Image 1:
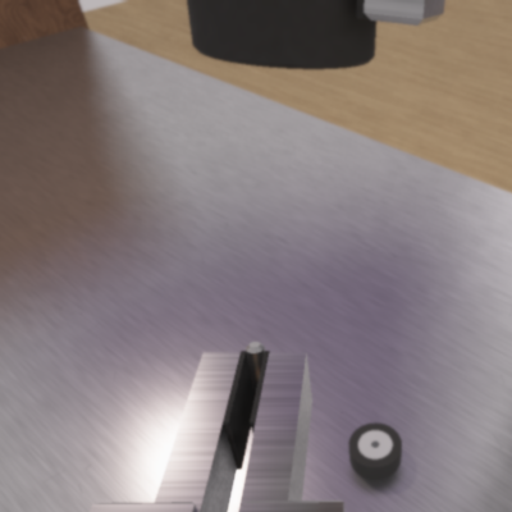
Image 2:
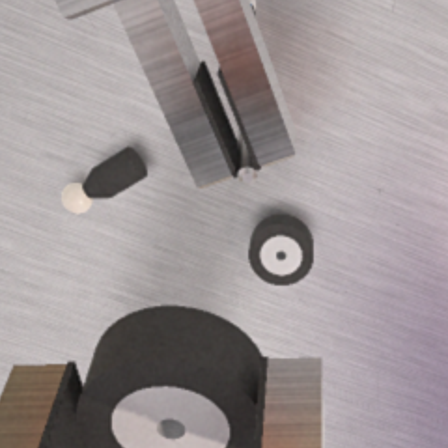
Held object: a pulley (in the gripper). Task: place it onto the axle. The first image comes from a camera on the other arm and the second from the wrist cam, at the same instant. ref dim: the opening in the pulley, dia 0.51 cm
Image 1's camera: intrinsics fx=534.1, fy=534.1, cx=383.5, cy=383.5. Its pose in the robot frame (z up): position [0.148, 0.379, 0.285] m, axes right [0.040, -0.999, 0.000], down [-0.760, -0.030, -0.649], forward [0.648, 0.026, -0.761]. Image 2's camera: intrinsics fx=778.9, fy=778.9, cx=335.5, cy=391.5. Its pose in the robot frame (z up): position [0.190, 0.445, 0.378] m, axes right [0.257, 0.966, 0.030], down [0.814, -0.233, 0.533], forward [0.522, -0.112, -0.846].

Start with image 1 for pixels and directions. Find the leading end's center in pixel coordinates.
(286, 53)

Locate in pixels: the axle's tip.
(254, 344)

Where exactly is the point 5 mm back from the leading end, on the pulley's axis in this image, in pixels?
(285, 20)

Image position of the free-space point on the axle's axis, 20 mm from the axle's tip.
(242, 270)

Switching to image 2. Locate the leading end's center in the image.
(182, 371)

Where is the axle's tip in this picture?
(247, 178)

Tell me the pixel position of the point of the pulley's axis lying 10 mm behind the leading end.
(175, 408)

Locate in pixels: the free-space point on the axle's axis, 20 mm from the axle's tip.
(248, 223)

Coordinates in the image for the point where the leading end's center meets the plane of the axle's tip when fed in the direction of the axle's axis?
(195, 199)

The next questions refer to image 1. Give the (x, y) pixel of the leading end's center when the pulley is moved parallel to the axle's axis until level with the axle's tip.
(311, 342)

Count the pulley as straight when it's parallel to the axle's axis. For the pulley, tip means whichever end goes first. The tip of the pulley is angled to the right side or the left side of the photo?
It is angled to the left side.

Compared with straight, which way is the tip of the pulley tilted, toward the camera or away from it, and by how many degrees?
Away from the camera, 3°

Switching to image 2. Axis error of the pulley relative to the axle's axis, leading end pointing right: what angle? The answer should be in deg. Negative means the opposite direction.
4
